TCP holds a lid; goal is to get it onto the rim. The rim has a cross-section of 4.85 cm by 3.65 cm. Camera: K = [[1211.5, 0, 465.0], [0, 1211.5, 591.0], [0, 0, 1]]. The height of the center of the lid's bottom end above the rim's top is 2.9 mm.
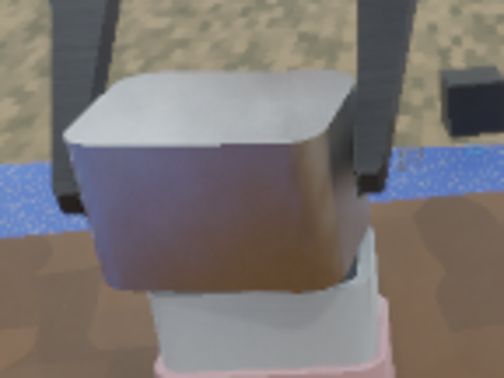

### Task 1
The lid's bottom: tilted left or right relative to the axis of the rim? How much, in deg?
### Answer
Right, 2°
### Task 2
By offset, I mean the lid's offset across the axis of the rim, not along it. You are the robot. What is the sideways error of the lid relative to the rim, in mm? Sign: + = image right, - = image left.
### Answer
-4.9 mm
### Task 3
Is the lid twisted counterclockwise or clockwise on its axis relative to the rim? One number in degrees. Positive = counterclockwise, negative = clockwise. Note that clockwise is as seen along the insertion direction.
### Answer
-10
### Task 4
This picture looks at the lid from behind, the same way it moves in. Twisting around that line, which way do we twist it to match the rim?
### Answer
Counterclockwise.
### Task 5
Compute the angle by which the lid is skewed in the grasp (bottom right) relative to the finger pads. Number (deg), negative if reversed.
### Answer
0
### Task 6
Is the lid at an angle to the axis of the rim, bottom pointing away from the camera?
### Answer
Yes
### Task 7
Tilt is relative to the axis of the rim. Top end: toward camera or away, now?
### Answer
toward
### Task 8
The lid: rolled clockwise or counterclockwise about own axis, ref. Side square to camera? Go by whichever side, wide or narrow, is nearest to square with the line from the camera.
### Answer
Clockwise
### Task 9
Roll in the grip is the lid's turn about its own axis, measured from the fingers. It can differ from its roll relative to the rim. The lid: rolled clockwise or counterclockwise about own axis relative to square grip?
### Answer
Clockwise
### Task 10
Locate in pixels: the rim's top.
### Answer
[264, 257]
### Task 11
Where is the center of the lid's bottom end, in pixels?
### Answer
[241, 248]
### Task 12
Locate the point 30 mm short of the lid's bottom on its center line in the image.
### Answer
[215, 112]
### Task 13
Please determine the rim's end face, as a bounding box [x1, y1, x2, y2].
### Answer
[143, 221, 374, 297]
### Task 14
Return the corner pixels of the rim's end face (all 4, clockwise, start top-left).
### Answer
[170, 230], [374, 221], [369, 287], [143, 297]
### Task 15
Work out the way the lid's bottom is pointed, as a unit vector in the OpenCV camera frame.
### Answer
[0.06, 0.75, 0.65]
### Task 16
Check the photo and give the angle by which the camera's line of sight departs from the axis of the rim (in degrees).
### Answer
67°
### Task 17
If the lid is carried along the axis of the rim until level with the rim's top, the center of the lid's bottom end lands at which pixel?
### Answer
[243, 261]
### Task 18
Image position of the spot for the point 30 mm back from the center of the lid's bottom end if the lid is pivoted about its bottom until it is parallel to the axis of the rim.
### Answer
[219, 111]
